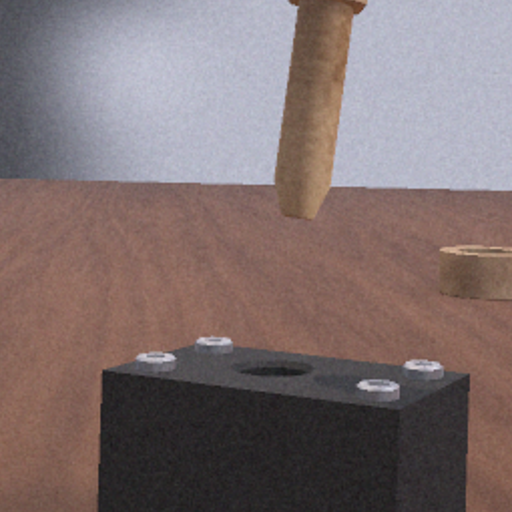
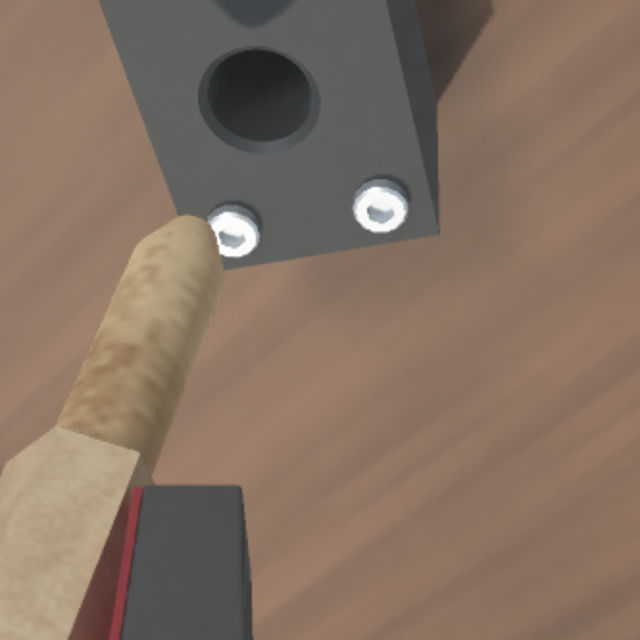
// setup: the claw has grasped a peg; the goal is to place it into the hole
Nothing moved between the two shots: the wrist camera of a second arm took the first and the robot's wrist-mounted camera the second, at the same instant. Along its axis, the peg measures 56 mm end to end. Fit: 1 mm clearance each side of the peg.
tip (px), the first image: [297, 217]
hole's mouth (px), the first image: [273, 368]
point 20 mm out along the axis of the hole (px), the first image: [278, 234]
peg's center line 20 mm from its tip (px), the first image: [314, 89]
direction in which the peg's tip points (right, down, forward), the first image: [-0.13, 0.98, -0.13]
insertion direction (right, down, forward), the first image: [-0.03, 1.00, 0.00]
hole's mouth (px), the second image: [259, 101]
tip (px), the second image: [192, 236]
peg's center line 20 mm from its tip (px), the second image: [135, 375]
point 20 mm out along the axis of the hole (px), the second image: [246, 218]
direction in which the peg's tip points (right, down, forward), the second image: [0.16, -0.74, 0.66]
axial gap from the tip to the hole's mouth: 22.3 mm
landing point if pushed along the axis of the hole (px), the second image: [211, 104]
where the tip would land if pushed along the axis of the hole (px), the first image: [292, 363]

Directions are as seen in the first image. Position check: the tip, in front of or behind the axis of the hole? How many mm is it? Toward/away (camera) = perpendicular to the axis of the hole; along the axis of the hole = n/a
4.1 mm behind

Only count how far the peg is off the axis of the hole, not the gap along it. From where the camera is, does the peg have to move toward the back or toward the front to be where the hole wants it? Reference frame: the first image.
front

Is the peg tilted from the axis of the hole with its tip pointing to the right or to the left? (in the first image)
left

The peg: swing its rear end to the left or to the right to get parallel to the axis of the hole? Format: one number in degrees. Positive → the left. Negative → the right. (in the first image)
6

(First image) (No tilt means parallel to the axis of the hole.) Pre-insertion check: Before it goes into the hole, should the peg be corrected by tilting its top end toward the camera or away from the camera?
Its top end should be tilted 7° toward the camera.

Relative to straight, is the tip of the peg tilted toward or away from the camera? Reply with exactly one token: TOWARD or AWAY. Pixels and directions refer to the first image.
TOWARD

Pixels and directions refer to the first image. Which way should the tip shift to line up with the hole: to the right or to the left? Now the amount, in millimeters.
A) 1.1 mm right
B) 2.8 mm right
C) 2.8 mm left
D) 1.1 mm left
C

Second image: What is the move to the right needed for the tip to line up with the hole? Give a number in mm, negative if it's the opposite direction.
4.8
